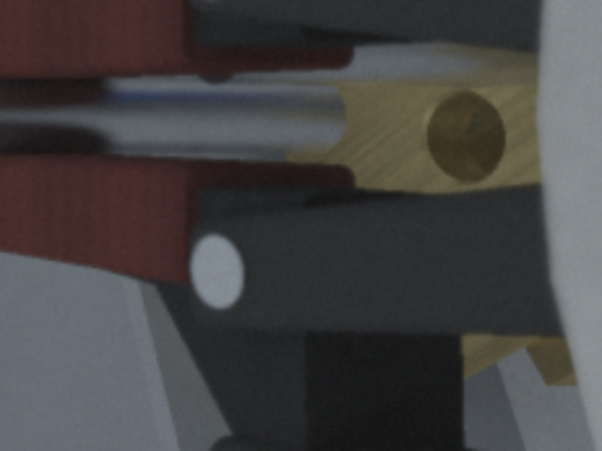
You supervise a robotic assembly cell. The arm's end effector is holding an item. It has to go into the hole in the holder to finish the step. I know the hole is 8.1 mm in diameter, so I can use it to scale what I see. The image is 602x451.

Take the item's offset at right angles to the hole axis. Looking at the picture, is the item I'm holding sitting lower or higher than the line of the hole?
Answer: higher
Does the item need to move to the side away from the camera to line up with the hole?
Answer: Yes
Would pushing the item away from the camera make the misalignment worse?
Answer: No
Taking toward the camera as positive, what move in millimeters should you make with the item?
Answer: -1 mm
